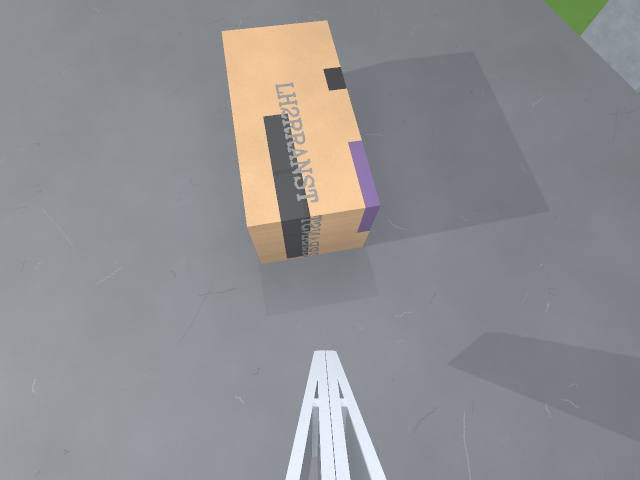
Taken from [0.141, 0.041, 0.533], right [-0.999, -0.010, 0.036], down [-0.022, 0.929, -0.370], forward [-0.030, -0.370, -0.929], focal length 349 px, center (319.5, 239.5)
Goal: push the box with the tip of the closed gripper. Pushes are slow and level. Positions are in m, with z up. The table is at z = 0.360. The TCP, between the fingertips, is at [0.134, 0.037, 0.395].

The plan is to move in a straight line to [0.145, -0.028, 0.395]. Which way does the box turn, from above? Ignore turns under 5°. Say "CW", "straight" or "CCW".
straight
